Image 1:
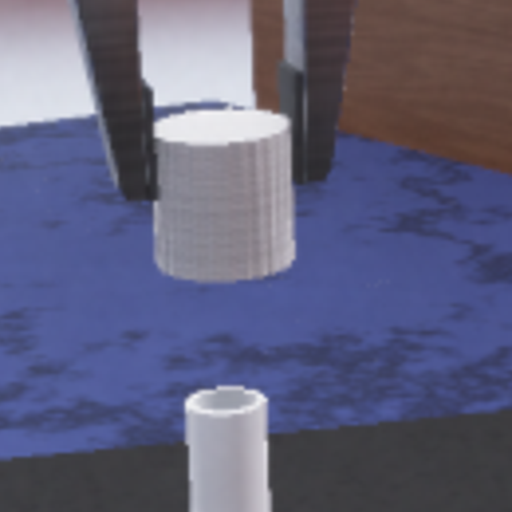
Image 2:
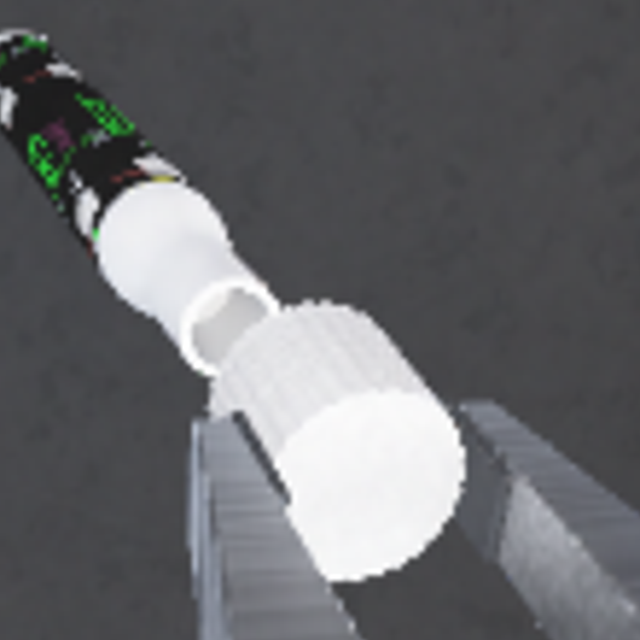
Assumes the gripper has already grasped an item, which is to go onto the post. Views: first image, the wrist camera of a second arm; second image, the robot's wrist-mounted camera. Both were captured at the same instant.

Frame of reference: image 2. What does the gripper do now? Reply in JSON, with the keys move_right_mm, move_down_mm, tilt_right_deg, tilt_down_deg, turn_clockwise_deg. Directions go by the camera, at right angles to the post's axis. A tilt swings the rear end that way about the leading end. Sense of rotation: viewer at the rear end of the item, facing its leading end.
{"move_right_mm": -1.0, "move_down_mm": 0.7, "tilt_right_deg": 1, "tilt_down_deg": -4, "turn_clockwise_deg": 0}
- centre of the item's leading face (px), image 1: [225, 259]
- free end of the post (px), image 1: [225, 400]
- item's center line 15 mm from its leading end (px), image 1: [220, 143]
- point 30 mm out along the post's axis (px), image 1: [215, 169]
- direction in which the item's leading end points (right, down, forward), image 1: [0.03, 0.92, 0.39]
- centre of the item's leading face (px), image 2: [303, 392]
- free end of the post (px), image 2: [231, 329]
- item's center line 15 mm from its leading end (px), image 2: [356, 474]
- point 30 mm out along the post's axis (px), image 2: [335, 454]
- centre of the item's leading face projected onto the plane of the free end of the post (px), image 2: [242, 322]
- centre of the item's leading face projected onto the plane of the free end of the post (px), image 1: [231, 397]
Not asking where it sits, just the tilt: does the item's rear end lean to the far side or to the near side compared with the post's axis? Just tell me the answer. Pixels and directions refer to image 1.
near side
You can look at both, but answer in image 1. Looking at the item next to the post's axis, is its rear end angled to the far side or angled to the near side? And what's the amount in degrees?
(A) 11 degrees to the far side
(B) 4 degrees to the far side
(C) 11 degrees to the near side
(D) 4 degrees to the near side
D
